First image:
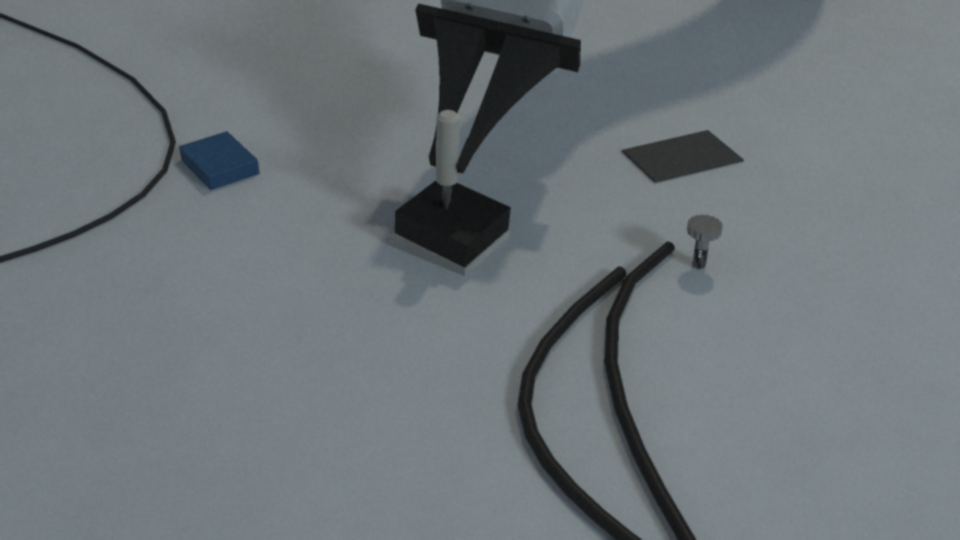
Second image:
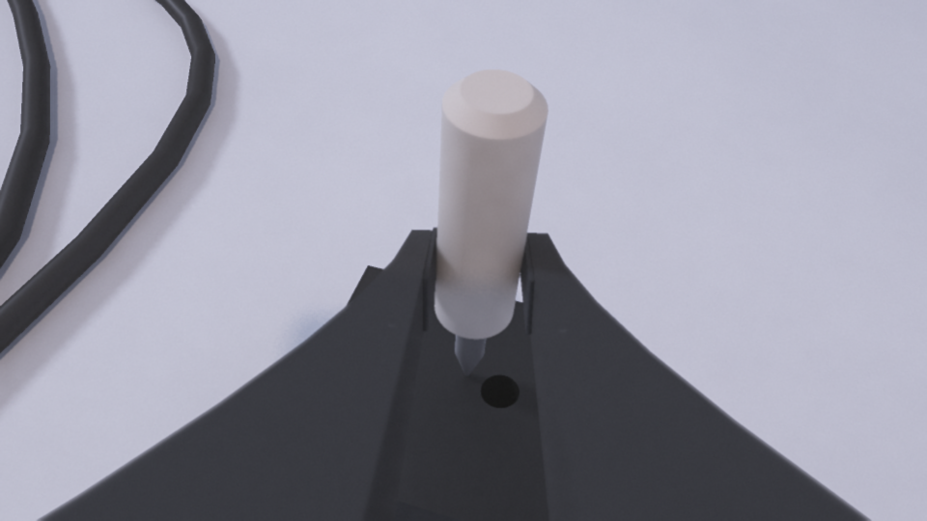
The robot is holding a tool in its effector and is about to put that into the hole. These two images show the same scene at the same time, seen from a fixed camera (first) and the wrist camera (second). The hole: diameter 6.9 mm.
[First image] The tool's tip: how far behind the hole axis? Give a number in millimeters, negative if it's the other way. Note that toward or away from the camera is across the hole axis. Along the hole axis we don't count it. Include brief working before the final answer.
The first image: tip at (446, 209), hole at (438, 204)
The second image: tip at (467, 374), hole at (500, 391)
Let g be the gap along the axis, d the offset away from the first image's camera, and s the offset to the right in the first image
s ≈ 4.6 mm
In the first image it looks -2.8 mm out along the axis: 0.81 g + 0.59 d = -2.8
In the second image it looks 2.5 mm out along the axis: 0.53 g - 0.79 d - 0.31 s = 2.5
Solving: g = 0.1 mm, d = -4.9 mm
So: -4.9
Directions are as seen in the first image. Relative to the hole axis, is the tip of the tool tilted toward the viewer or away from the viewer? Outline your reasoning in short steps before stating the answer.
If it were straight, the tool would be seen about 53° from end-on
It's seen about 56° from end-on
Its back end leans 56 - 53 = 3° away from the viewer, so its tip points toward the viewer
So: toward
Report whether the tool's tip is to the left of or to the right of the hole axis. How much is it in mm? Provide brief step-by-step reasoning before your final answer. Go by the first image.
Tip at (446, 209), hole at (438, 204)
Gap along the axis ≈ 0.2 mm
Pushed straight in, it lands at (446, 209)
Its miss has a component of 8.2 px to the right
Scale that way ≈ 1.75 px/mm
Offset = 8.2 / 1.75 = 4.7 mm
So: 4.7 mm right
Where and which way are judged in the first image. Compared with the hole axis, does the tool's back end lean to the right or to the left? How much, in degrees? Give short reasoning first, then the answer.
Tip at (446, 209)
50 mm back along its center line: (447, 132)
If it were straight, that would be at (451, 134)
The difference has a component of 3.7 px to the left
At about 1.85 px/mm, that's 3.7 / 1.85 = 2.0 mm
Its back end leans asin(2.0 / 50) = 2° that way, so its tip points to the right
So: 2° left
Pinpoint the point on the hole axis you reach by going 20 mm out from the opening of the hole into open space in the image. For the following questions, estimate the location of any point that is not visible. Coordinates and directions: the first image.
(440, 175)
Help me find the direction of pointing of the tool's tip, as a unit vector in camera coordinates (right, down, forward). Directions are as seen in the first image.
[-0.04, 0.79, 0.61]
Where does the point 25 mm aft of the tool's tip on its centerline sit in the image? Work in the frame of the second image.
(476, 287)
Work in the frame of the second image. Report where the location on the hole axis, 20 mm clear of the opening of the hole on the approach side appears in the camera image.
(505, 322)
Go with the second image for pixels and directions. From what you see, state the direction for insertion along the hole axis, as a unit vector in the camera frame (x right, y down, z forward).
[0.00, 0.67, 0.74]
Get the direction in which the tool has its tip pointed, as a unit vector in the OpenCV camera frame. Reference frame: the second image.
[-0.05, 0.65, 0.76]
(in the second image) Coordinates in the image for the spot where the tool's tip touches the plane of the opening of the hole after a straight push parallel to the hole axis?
(467, 374)
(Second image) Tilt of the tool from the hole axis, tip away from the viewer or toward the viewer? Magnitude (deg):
1° away
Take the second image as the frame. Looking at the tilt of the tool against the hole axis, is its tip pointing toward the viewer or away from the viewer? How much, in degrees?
1° away
